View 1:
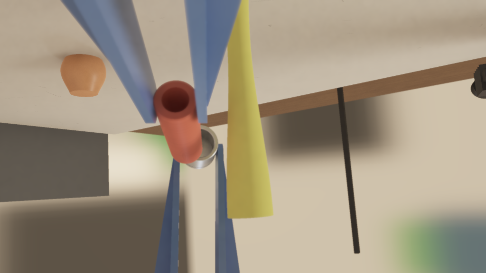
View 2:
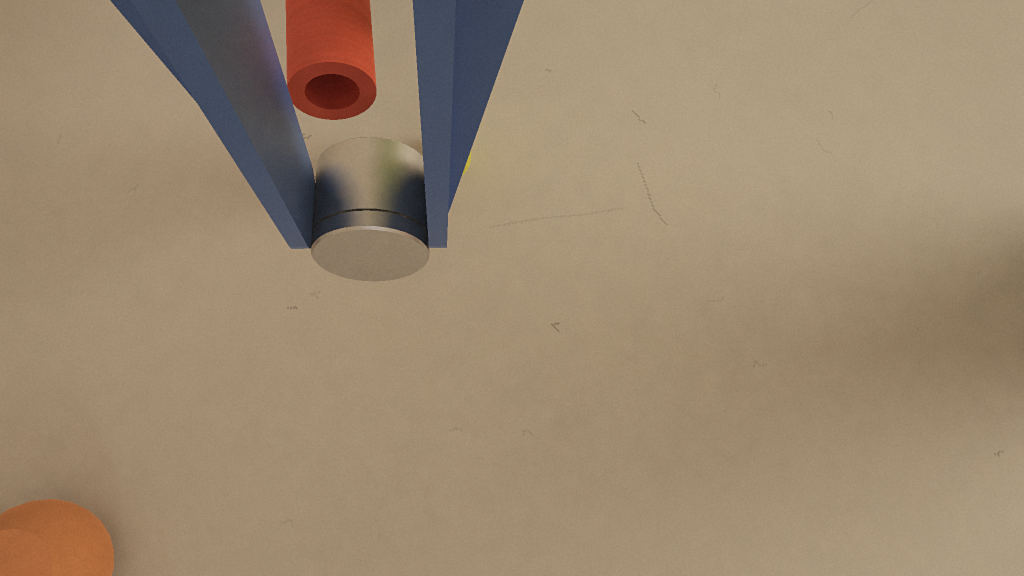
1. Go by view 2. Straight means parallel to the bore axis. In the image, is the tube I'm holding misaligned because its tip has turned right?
Yes

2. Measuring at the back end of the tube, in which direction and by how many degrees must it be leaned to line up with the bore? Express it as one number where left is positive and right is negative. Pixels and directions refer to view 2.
-5°

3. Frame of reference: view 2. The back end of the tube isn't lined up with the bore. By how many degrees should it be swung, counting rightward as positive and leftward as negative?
+5°

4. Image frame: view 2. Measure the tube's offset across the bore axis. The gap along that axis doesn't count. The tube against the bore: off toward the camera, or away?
toward the camera

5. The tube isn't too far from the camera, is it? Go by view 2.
No, it isn't.

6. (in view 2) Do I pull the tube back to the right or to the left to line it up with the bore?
right

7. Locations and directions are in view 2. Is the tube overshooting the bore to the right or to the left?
left
